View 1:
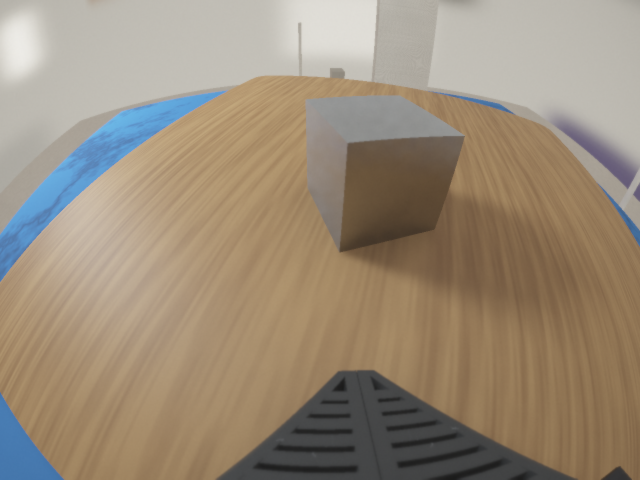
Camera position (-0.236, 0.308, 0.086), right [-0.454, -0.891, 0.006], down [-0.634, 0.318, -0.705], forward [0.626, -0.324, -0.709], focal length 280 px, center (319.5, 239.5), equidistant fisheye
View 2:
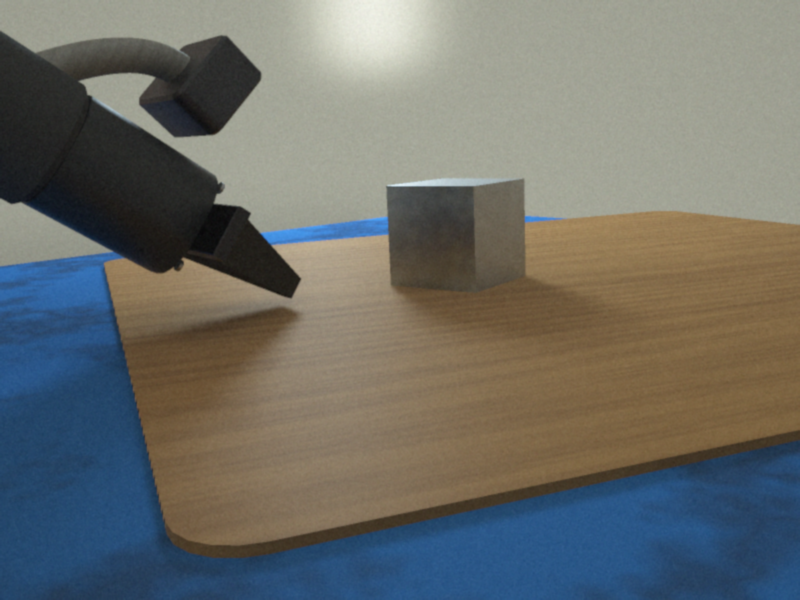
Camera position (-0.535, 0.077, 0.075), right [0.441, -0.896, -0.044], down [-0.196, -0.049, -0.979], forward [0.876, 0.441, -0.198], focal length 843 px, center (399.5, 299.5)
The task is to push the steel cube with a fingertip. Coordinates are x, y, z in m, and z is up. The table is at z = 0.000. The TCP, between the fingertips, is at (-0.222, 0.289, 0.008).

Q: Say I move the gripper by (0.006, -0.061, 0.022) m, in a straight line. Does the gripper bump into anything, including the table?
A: No.

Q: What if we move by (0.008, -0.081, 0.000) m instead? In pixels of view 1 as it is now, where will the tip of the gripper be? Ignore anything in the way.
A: (503, 261)

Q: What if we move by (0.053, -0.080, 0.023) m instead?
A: (448, 161)
